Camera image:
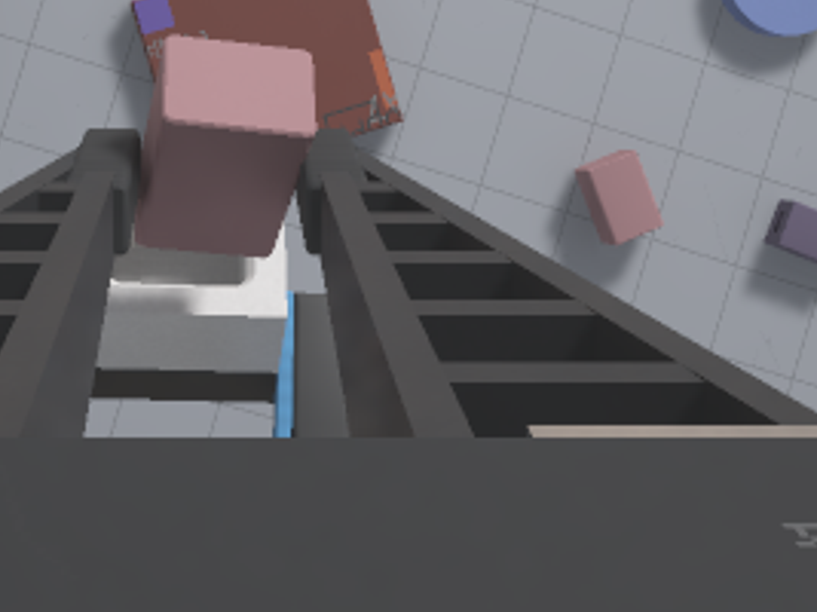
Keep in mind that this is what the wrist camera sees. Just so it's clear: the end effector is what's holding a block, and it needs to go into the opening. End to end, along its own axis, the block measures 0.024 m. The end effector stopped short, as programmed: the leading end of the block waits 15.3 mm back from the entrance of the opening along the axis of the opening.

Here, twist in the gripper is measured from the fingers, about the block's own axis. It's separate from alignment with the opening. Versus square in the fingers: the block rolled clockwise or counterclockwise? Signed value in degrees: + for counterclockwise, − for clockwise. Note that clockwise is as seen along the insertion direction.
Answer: 0
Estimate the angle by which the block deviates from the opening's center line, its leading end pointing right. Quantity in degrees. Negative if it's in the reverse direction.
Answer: -7
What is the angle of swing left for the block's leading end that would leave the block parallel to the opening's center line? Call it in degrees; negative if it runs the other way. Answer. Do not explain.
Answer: -7
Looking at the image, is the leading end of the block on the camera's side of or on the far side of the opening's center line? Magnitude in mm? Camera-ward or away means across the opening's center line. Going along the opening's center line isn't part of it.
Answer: Camera's side, 6.6 mm
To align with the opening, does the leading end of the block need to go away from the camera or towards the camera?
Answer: Away
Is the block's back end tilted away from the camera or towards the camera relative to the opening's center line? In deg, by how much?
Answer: 0 degrees
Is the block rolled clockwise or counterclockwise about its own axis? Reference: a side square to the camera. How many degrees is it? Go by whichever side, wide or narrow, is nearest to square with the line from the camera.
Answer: Counterclockwise, 12 degrees
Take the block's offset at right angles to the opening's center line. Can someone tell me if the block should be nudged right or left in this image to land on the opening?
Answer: It should be nudged left.
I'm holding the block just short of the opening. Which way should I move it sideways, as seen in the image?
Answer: Left.
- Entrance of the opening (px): (178, 236)
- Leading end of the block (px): (203, 211)
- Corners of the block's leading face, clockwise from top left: (136, 163), (270, 177), (272, 260), (133, 247)
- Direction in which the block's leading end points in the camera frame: [-0.17, 0.60, 0.78]
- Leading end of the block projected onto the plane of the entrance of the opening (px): (198, 280)
